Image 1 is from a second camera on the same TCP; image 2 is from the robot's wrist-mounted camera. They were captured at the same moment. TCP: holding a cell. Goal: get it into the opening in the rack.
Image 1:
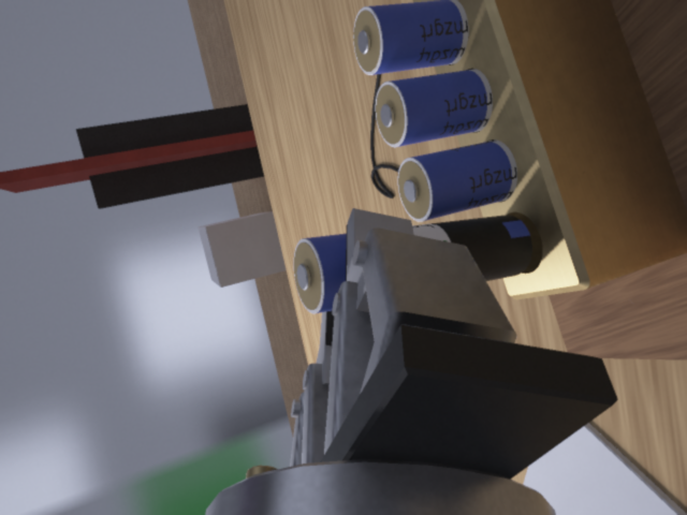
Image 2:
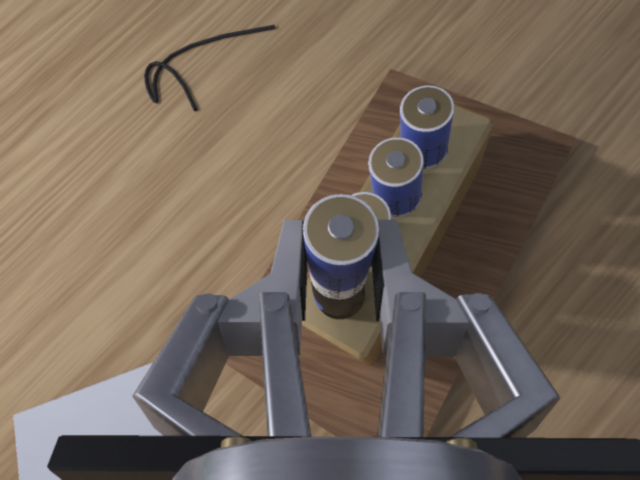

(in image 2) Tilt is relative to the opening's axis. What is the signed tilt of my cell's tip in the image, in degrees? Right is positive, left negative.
-8.7°
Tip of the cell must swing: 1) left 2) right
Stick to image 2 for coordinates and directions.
2
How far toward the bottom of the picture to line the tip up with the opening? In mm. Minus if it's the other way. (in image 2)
+0.5
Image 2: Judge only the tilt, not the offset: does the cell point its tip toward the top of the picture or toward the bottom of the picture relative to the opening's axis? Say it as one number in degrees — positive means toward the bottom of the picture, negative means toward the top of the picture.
+1.7
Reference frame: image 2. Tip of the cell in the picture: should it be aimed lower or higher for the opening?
higher
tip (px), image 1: x=509, y=245
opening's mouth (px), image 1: x=519, y=243
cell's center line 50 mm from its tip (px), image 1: x=361, y=268
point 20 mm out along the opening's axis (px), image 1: x=463, y=259
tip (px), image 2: x=337, y=291
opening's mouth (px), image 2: x=340, y=294
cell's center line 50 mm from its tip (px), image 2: x=339, y=248
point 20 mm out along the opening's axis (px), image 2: x=332, y=282
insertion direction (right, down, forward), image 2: [0.17, 0.30, 0.94]
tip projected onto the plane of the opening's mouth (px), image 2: x=338, y=293
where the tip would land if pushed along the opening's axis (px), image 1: x=517, y=243
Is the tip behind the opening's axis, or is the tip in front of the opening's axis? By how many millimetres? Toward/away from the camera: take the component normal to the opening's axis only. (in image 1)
behind, 0.8 mm
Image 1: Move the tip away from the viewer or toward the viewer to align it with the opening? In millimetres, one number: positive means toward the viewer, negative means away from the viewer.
+0.8
